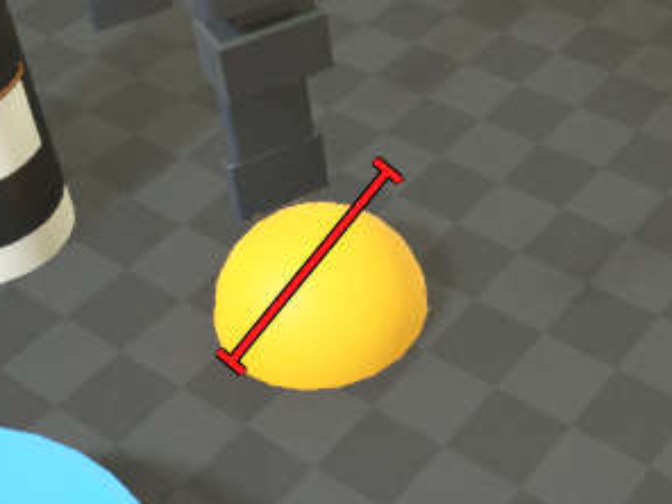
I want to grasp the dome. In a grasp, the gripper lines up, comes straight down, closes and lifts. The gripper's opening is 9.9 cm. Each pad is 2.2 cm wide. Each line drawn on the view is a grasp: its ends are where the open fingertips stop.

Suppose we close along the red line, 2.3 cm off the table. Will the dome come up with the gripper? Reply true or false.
false
